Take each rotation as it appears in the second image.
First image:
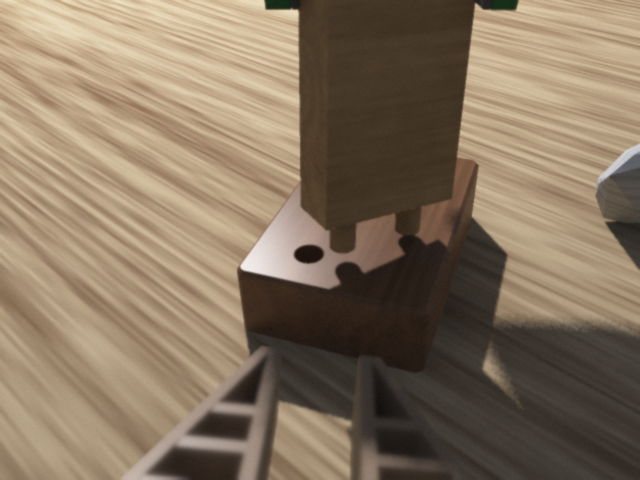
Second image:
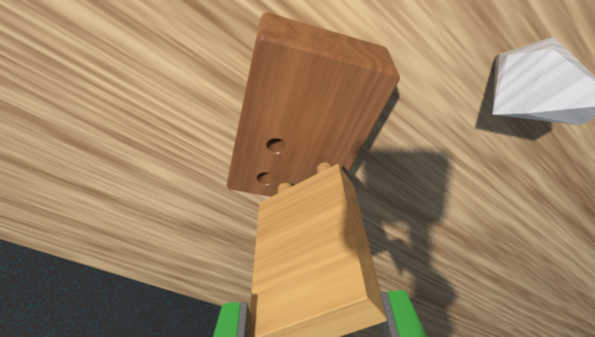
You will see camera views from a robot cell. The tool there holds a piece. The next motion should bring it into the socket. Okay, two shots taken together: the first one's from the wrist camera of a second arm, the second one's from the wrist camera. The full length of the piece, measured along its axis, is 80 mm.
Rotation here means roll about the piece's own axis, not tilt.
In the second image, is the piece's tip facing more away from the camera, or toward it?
away

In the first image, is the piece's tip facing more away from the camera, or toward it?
away

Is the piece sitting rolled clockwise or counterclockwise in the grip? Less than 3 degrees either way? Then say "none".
counterclockwise

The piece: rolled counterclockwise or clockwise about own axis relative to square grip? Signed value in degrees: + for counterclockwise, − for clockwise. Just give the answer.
28
